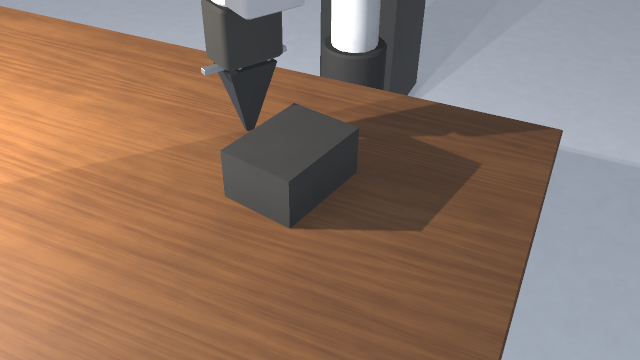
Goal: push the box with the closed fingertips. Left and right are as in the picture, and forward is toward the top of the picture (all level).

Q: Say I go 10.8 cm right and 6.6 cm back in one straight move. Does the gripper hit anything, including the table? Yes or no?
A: Yes
